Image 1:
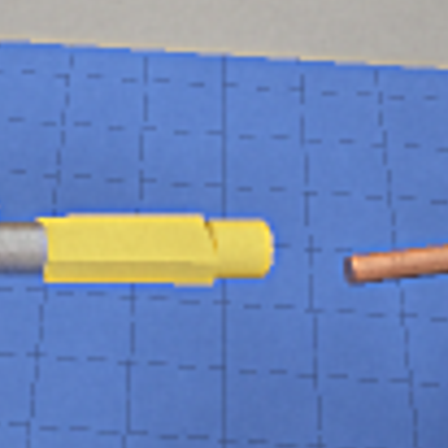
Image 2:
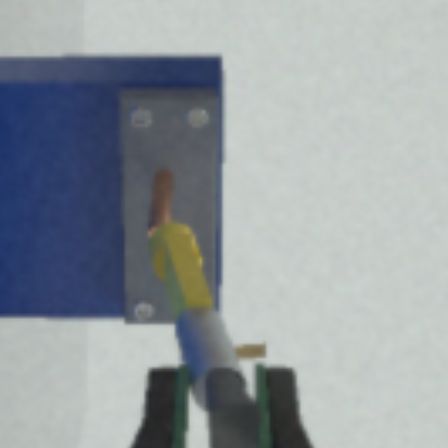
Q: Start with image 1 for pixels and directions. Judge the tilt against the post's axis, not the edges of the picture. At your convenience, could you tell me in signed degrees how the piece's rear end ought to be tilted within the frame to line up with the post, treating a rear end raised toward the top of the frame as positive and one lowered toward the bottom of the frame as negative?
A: -6°

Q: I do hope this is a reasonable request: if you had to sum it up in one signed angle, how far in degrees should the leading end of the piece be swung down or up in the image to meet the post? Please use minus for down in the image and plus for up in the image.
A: +6°

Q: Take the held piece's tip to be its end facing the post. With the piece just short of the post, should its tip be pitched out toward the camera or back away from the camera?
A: Out toward the camera

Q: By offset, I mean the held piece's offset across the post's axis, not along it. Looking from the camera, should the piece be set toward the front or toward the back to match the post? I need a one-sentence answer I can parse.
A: It should be set toward the front.

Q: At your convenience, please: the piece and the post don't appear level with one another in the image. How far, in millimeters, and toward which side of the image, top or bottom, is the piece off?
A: Toward the top, 5.6 mm
